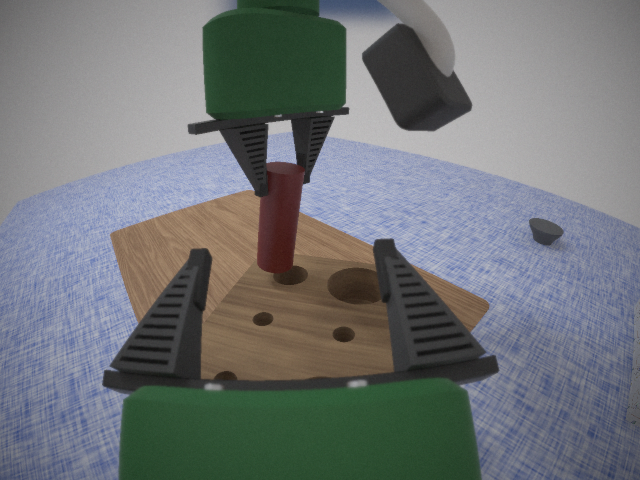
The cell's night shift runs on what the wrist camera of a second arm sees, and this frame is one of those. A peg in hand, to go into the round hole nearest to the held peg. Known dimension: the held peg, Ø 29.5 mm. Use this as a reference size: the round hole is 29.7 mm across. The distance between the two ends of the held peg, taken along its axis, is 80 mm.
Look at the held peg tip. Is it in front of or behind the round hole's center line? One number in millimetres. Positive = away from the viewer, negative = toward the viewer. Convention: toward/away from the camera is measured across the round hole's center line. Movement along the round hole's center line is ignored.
-1
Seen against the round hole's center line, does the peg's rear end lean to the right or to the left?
right
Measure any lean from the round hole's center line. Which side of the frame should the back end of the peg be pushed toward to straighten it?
Left
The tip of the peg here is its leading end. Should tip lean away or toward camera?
toward
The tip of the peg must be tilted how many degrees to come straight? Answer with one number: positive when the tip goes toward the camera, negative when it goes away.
+3°
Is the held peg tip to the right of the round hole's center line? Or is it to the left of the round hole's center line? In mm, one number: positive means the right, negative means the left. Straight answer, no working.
-12
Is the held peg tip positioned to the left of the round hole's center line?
yes
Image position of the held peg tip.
(274, 262)
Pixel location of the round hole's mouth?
(290, 274)
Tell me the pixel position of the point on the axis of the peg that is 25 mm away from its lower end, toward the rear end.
(277, 235)
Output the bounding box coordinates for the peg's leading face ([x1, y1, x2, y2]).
[256, 252, 292, 273]
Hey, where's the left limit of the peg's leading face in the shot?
(256, 261)
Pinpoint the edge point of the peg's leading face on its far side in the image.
(274, 252)
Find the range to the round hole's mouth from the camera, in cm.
26.3 cm
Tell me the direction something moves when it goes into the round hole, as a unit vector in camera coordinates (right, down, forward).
[0.00, 0.88, 0.48]
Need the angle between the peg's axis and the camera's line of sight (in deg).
56
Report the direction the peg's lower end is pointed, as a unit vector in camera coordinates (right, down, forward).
[-0.15, 0.86, 0.49]
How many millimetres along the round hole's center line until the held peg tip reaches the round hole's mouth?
14 mm
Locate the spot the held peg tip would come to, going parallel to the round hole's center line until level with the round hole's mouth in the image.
(276, 276)
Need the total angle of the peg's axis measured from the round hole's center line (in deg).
9
